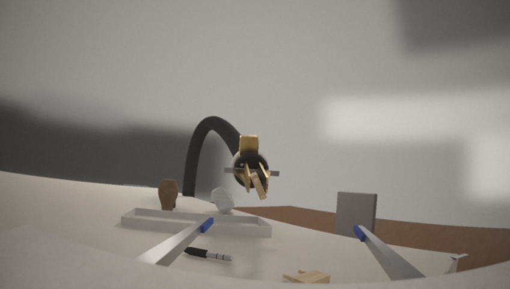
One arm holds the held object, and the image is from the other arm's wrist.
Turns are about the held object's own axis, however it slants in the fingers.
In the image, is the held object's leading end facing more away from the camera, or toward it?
toward

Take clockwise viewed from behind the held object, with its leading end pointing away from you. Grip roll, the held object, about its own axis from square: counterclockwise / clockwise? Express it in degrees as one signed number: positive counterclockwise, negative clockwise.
-27

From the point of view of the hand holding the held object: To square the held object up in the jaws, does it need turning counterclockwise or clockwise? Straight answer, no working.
counterclockwise

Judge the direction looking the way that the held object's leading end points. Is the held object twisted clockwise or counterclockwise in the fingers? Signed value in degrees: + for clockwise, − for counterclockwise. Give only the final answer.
+27

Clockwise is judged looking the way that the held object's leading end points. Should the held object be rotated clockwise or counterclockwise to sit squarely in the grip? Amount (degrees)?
27 degrees counterclockwise
